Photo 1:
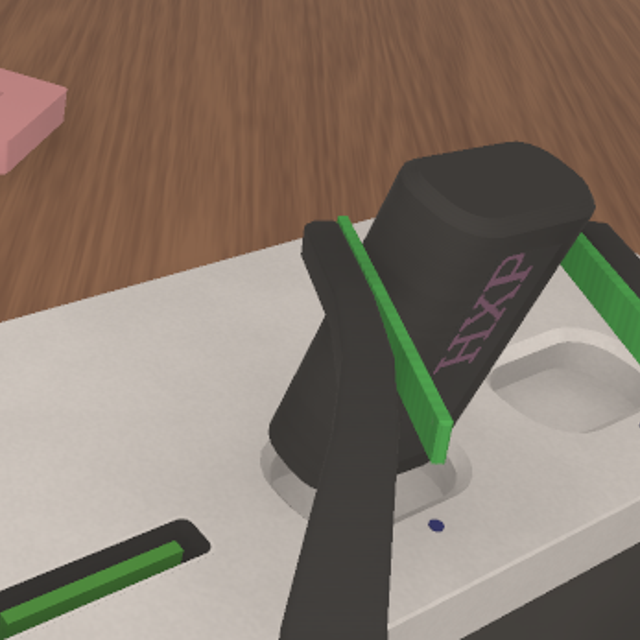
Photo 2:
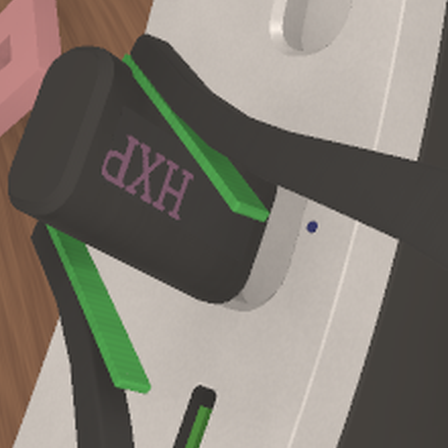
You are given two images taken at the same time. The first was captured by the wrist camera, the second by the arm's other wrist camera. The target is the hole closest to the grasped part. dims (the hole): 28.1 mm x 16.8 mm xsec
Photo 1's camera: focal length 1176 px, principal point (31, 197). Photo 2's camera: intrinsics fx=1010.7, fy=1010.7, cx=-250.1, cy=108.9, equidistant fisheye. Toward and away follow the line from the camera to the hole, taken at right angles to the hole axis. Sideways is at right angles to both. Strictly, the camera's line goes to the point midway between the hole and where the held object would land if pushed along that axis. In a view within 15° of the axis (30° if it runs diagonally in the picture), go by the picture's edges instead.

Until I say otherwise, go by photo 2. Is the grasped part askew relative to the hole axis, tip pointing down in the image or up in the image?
Down
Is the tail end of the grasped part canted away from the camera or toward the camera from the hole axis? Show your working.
If it were straight, the grasped part would be seen about 47° from end-on
It's seen about 39° from end-on
Its tail end leans 47 - 39 = 8° toward the camera, so its tip points away from the camera
Final answer: Toward
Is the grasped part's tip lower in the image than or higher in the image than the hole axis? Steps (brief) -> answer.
Tip at (234, 232), hole at (258, 220)
Gap along the axis ≈ 3.6 mm
Pushed straight in, it lands at (248, 238)
Its miss has a component of 20.8 px down in the image
Scale that way ≈ 5.89 px/mm
Offset = 20.8 / 5.89 = 3.5 mm
Final answer: Lower
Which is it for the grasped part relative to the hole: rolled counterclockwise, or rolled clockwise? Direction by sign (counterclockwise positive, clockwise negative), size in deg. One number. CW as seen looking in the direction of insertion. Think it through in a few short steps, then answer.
Across its tip, its midline runs from (212, 295) to (255, 170)
Matched to the hole, that would run from (213, 296) to (254, 169)
So it's rolled about 0°
Final answer: 0
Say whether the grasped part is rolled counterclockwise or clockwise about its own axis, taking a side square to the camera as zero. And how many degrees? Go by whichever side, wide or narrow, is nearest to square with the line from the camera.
Counterclockwise, 15 degrees
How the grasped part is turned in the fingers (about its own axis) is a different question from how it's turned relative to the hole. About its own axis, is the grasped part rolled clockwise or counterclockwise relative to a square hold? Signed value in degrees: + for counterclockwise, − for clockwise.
29
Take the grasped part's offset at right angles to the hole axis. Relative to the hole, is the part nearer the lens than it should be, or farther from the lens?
Farther
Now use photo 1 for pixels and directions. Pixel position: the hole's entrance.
(366, 463)
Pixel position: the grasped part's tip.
(349, 445)
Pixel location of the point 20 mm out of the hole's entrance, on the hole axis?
(403, 351)
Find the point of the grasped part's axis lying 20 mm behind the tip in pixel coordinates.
(408, 343)
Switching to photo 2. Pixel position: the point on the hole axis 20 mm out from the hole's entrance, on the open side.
(178, 184)
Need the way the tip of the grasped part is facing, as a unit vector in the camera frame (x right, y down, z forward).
[0.83, 0.39, 0.40]
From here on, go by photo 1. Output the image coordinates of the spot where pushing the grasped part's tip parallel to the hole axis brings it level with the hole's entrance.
(343, 464)
